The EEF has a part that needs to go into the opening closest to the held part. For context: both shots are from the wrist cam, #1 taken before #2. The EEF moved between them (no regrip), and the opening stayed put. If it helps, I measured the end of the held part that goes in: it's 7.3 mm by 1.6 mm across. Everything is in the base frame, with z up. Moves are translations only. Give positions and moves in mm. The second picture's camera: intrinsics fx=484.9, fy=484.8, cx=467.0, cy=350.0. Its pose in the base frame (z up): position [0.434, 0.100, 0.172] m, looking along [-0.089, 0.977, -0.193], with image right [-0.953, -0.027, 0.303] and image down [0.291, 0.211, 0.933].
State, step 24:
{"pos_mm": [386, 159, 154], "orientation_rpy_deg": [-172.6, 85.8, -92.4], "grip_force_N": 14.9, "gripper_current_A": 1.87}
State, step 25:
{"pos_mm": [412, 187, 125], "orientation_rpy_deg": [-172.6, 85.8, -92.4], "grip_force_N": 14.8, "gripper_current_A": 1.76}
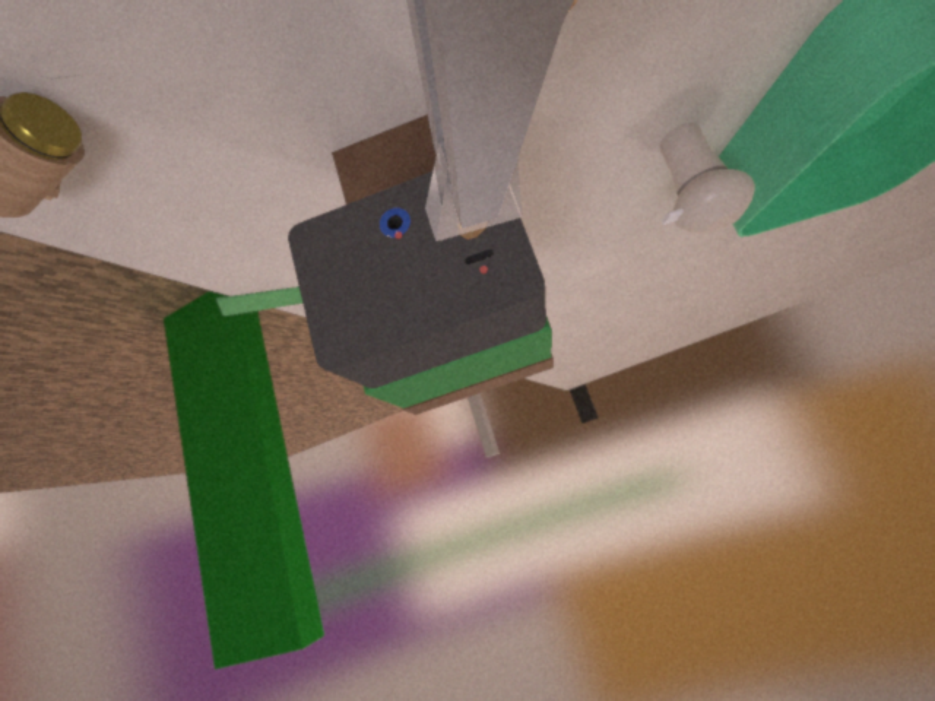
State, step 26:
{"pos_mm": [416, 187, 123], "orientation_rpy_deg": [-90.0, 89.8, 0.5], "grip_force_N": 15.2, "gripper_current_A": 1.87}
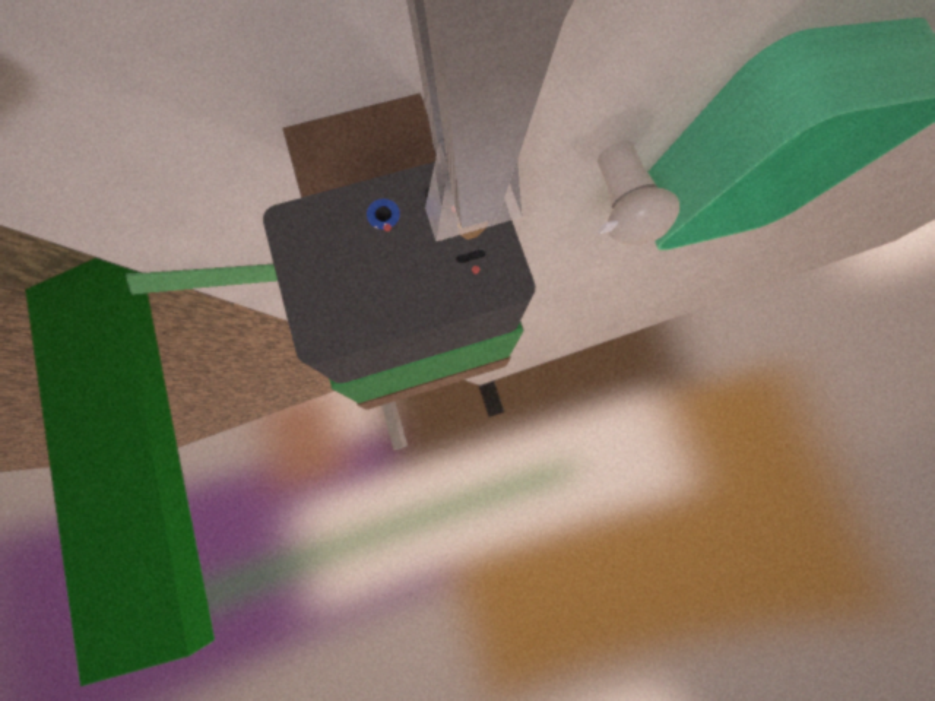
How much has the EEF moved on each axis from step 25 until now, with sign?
[4, 0, -2]
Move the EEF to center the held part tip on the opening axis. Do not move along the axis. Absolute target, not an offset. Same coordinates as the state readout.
[416, 187, 123]
